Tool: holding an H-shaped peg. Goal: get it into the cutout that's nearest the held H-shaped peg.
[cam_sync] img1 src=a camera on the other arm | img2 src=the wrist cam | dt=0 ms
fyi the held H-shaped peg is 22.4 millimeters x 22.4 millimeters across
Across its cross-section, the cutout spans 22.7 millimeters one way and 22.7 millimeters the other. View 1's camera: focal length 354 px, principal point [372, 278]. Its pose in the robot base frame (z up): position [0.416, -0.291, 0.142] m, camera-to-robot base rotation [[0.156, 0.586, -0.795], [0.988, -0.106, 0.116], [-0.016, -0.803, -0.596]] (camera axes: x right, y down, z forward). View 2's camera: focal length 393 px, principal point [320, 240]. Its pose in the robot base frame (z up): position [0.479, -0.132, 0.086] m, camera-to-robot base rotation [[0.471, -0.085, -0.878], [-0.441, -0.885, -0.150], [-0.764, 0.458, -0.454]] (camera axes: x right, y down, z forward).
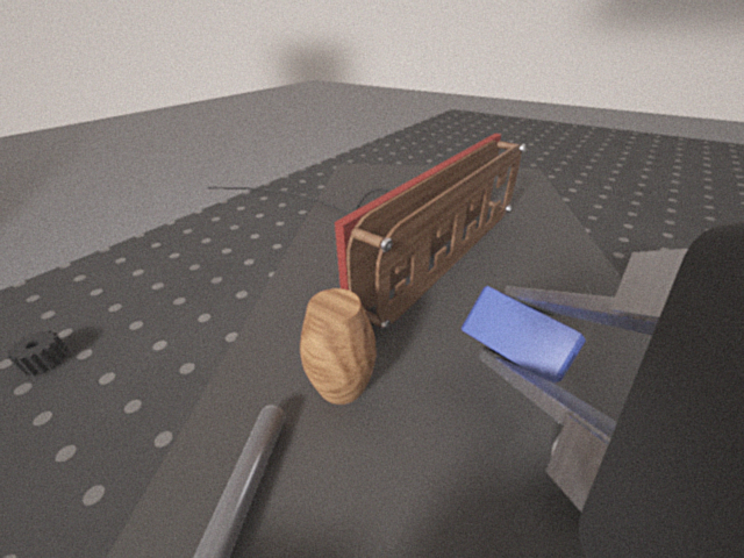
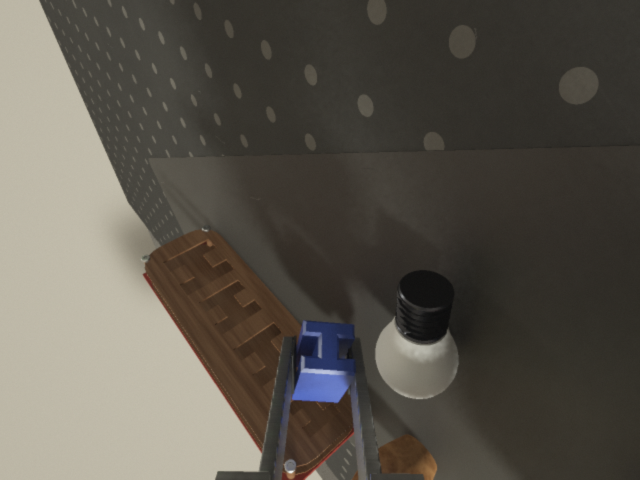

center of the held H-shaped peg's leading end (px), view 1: [479, 310]
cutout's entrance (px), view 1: [402, 277]
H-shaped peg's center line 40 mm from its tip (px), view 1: [564, 357]
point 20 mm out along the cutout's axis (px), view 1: [434, 290]
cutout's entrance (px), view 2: [312, 408]
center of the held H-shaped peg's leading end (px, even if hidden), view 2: [315, 378]
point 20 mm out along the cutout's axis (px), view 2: [313, 396]
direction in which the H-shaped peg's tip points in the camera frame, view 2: [-0.14, 0.59, 0.79]
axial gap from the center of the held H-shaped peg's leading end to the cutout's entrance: 44 mm
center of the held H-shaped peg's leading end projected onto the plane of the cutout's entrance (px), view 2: [312, 409]
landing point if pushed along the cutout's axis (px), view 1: [401, 277]
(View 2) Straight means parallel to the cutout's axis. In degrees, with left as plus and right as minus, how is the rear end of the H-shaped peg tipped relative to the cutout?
-6°
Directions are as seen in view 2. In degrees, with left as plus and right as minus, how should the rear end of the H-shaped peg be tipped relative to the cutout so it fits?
+6°
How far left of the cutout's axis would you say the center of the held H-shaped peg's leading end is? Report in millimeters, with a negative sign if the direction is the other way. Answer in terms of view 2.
0
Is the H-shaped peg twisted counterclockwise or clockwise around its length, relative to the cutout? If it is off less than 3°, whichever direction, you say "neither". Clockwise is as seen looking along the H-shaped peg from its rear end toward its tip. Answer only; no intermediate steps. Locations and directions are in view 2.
clockwise
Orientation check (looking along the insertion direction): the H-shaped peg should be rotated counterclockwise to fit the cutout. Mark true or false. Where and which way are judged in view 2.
True
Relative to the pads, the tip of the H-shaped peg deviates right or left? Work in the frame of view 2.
left
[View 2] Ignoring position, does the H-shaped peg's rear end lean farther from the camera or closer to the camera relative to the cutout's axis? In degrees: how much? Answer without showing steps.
closer, 5°
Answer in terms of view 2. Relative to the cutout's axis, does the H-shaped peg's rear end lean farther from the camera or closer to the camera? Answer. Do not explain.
closer
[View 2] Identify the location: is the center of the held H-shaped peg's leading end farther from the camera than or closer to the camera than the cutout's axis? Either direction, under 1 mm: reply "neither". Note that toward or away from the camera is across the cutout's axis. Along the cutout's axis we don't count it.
neither
